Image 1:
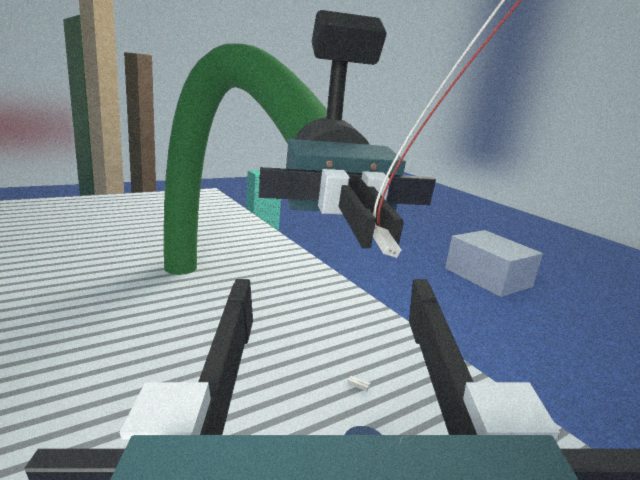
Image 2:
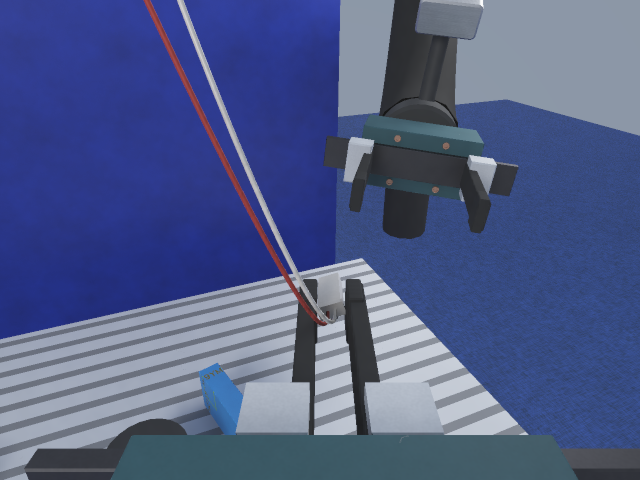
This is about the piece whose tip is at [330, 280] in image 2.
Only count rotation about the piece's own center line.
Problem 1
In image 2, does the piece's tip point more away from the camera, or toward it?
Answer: away
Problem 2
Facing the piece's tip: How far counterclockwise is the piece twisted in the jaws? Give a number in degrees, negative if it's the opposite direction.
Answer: -18
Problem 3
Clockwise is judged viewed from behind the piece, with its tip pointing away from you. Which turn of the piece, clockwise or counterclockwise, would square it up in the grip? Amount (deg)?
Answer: 18 degrees clockwise
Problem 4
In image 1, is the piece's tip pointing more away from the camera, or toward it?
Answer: toward
